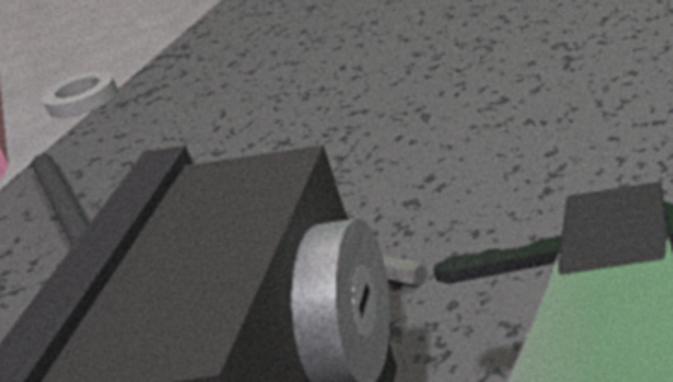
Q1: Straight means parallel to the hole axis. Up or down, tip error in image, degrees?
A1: Down 3°
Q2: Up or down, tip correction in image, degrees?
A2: Up 3°
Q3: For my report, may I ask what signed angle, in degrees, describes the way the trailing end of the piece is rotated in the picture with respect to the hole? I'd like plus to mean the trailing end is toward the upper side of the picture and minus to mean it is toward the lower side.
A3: +3°
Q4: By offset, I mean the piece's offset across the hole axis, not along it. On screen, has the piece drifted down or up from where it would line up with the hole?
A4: Up
